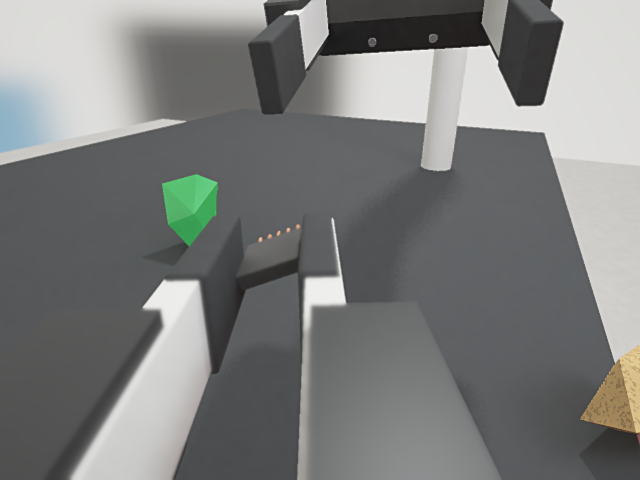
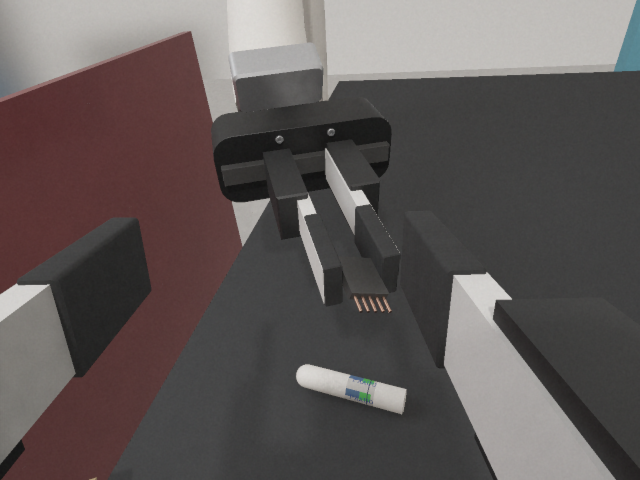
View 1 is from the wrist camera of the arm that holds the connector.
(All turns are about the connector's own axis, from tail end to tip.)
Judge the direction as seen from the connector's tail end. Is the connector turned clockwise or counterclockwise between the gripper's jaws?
counterclockwise
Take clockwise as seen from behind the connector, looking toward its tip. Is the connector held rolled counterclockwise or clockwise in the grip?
counterclockwise
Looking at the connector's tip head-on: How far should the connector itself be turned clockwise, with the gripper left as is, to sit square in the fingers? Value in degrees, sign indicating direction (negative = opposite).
-19
